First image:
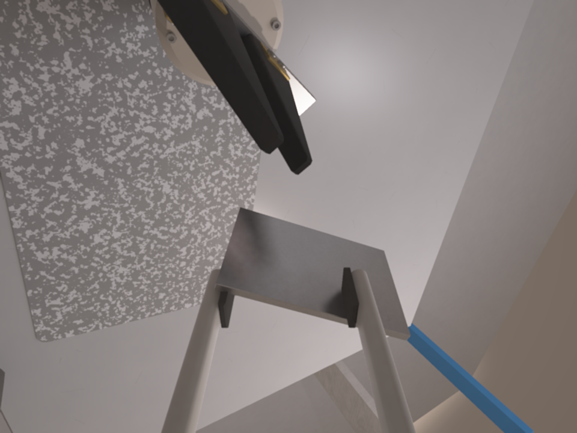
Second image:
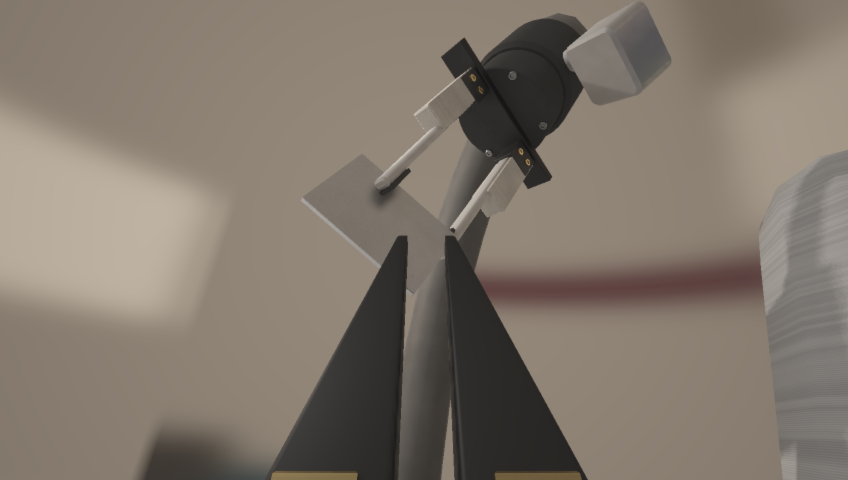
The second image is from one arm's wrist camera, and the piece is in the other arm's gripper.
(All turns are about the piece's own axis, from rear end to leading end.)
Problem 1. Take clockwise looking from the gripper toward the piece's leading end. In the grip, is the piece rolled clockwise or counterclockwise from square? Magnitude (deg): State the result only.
18° clockwise
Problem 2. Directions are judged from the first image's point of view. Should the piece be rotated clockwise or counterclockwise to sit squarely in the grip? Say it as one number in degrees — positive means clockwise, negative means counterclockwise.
-18
